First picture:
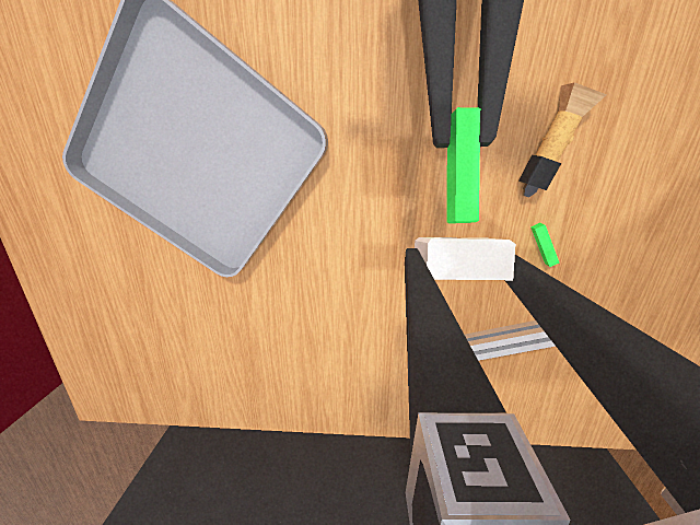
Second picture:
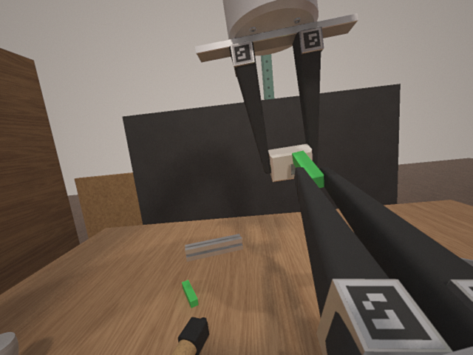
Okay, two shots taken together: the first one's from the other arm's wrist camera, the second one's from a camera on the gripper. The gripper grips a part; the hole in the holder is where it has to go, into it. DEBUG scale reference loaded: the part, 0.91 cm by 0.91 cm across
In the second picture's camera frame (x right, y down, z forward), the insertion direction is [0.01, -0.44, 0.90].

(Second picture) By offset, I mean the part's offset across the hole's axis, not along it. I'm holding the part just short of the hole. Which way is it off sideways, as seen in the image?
Left.

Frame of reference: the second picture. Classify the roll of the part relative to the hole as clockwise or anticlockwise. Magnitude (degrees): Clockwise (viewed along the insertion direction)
3.5° anticlockwise

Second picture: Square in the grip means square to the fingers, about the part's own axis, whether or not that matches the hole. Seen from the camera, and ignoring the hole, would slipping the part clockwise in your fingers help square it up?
Yes

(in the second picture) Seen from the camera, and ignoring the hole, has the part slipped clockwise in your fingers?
No

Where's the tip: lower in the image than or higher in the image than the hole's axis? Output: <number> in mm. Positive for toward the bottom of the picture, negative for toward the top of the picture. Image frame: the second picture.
-13.5

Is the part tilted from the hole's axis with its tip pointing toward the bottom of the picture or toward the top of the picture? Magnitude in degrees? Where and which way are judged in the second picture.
1.8° up

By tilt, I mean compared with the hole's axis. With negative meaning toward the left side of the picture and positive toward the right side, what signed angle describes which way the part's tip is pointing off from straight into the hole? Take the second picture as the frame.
-1.9°
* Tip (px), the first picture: (462, 222)
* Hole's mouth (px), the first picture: (449, 238)
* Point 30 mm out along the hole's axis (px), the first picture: (452, 167)
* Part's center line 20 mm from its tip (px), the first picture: (462, 170)
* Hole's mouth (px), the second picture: (297, 169)
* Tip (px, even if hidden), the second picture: (297, 156)
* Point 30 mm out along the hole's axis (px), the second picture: (307, 185)
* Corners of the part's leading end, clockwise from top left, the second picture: (292, 153), (302, 150), (303, 160), (293, 162)
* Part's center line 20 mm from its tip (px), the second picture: (305, 167)
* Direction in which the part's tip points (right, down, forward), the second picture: [-0.02, -0.47, 0.88]
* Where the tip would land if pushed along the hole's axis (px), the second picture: (295, 153)
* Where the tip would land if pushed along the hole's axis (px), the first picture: (461, 239)
